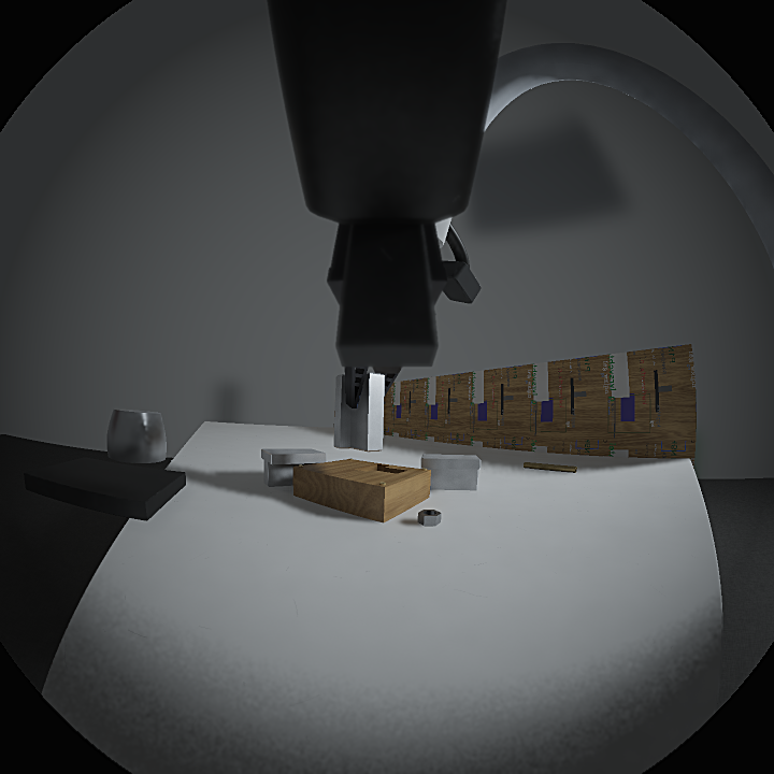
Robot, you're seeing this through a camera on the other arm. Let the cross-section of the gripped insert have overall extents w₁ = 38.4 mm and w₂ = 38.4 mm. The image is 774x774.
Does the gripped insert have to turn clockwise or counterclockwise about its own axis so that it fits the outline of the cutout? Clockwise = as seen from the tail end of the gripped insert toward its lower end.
Counterclockwise

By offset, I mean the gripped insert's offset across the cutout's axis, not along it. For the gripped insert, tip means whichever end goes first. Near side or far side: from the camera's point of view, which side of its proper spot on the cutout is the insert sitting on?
Near side

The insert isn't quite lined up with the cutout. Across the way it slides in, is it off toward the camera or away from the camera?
toward
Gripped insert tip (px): (362, 449)
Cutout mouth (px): (383, 469)
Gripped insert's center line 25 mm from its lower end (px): (363, 421)
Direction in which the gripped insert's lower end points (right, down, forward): [-0.03, 0.99, -0.11]
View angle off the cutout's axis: 79 degrees
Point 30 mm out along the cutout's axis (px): (384, 440)
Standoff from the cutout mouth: 23.1 mm
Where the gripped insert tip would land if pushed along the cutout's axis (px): (361, 474)
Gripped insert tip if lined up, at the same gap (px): (384, 446)
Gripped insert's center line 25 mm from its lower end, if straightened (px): (363, 421)
